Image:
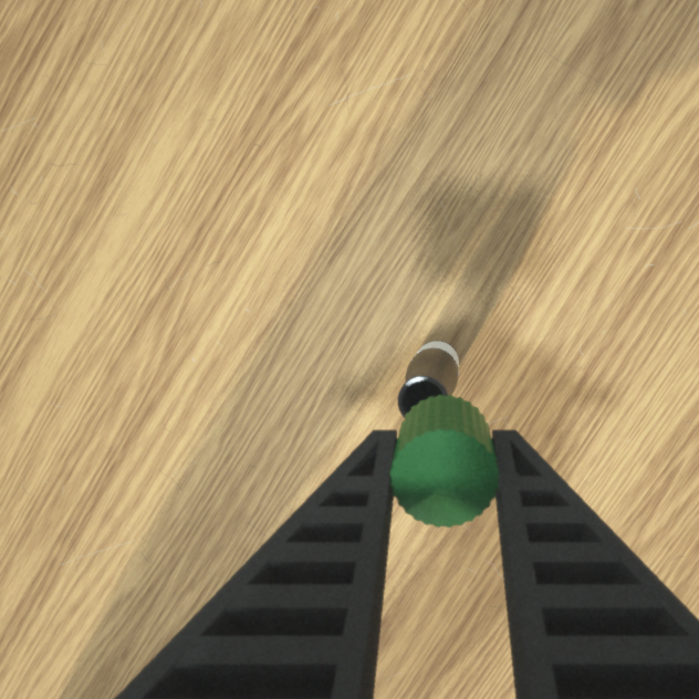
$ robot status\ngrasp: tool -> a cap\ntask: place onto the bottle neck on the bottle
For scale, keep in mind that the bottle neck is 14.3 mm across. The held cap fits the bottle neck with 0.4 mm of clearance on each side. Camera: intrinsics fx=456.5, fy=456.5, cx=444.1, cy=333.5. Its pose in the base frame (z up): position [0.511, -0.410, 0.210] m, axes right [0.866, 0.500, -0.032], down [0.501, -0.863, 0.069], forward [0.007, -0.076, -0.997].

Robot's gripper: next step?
Tilt the cap's tail end 9° toward the top of the picture, pivoting on its leading end. Move the cap 6.9 mm to the left and 2.0 mm toward the top of the picture. Then slide it straight on.

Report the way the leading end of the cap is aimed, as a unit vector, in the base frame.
[-0.11, 0.12, -0.99]

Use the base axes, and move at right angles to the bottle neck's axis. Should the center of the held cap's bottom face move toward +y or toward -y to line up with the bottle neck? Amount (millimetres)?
1.7 mm -y

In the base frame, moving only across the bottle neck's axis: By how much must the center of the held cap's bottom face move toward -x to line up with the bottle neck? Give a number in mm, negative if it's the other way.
7.0
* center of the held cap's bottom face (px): (444, 437)
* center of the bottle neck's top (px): (422, 401)
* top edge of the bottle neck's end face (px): (422, 375)
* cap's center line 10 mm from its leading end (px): (444, 460)
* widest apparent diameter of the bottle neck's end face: 51 px
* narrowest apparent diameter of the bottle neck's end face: 50 px
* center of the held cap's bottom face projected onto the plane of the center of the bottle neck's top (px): (447, 408)
